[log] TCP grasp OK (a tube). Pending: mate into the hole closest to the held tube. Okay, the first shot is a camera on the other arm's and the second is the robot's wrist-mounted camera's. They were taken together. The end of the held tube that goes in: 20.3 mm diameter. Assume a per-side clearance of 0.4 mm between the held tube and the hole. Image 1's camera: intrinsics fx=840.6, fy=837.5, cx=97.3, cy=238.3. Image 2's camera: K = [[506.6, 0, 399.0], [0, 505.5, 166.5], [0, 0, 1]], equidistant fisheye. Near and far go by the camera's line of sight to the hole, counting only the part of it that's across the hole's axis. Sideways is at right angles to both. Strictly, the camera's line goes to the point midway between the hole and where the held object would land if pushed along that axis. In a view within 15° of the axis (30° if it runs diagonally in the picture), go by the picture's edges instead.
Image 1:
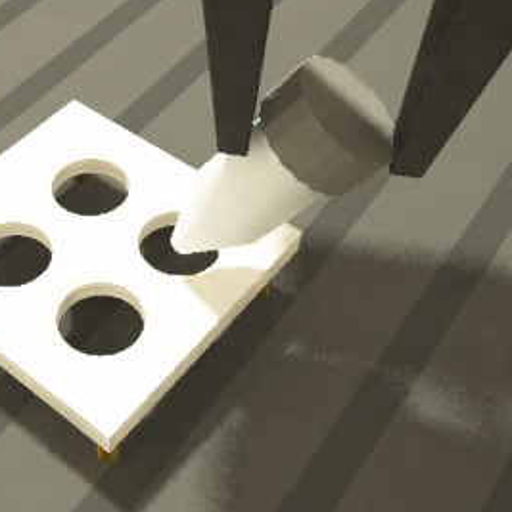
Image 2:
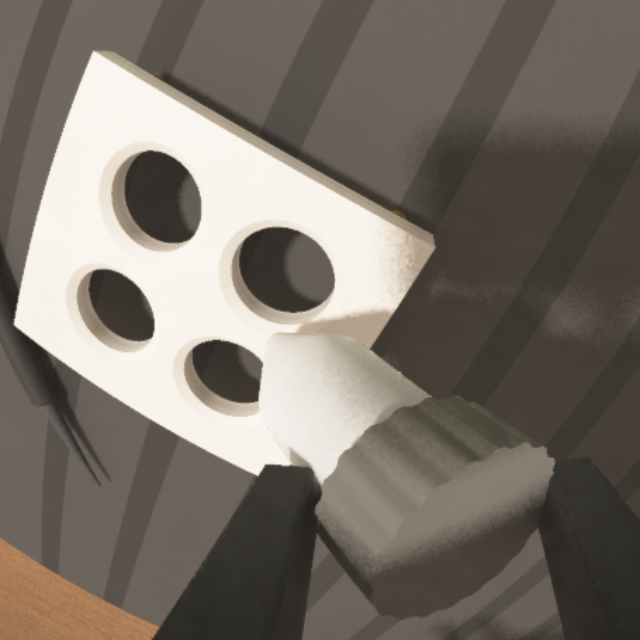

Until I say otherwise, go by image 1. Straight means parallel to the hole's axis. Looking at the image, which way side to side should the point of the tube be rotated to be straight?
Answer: Right

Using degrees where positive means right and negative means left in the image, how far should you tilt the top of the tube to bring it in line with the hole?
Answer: -33.6°

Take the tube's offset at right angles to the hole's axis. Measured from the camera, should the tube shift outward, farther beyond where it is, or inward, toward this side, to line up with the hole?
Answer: Outward
